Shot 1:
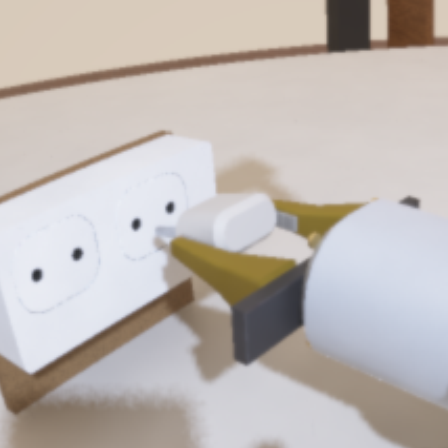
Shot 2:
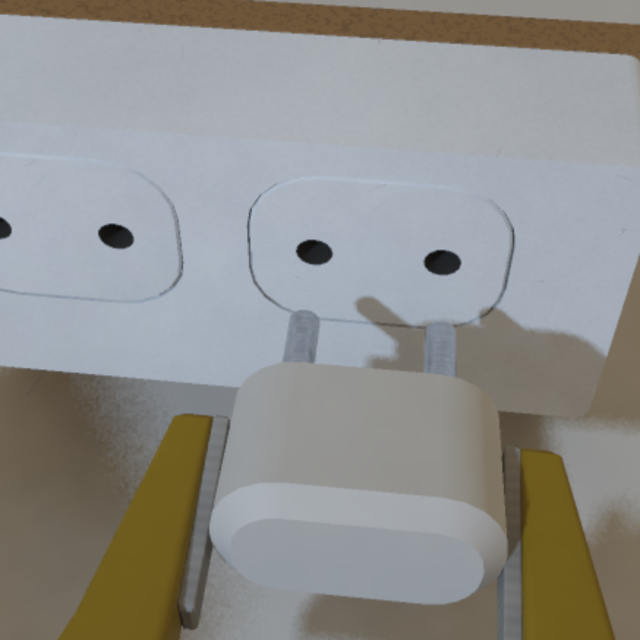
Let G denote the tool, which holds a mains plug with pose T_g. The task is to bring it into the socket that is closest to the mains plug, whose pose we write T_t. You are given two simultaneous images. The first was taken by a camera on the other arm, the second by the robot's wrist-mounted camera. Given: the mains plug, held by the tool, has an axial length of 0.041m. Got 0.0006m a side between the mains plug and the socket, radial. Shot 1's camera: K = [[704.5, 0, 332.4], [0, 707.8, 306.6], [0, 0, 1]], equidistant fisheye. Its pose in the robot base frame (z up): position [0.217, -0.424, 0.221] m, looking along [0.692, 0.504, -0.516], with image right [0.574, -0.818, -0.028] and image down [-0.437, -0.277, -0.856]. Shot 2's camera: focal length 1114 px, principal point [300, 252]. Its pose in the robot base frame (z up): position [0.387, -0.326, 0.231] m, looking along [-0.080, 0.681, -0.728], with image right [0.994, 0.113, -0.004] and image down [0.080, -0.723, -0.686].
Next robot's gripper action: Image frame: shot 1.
Swing the mains plug's rear end 10° down in the image and 5° away from the camera, pivoting on its leading end. Then slide it straight in.
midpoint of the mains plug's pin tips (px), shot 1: [175, 222]
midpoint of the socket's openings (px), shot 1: [153, 215]
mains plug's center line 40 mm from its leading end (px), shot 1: [248, 225]
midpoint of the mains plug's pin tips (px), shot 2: [372, 325]
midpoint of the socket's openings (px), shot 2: [378, 257]
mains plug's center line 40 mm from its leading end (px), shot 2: [356, 552]
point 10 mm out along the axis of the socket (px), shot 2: [373, 308]
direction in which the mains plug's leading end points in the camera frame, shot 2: [0.10, -0.58, 0.81]
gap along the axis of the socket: 13 mm
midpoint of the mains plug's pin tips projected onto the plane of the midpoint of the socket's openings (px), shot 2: [378, 258]
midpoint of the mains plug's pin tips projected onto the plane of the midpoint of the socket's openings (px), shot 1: [153, 216]
